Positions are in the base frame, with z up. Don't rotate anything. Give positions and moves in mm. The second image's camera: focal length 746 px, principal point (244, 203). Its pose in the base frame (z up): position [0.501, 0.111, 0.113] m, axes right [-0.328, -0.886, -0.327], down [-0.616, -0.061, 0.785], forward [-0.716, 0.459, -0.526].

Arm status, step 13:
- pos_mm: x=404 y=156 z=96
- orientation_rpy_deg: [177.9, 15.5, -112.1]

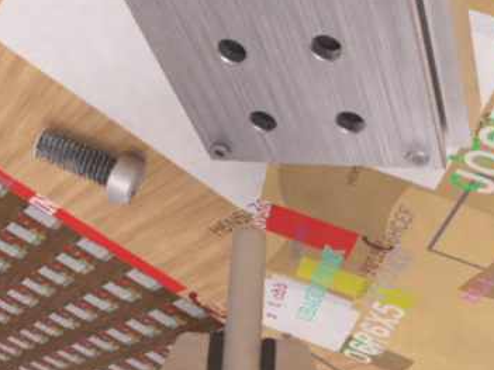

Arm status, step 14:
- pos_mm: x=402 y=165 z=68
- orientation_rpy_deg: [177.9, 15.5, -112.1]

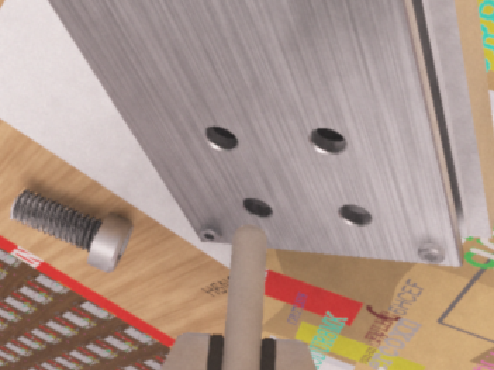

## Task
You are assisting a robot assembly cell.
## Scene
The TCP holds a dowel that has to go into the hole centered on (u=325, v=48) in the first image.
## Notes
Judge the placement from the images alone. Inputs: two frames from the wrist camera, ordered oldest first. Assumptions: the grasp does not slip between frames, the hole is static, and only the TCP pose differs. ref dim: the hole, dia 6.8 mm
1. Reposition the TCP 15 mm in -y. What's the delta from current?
x=0 y=-15 z=0
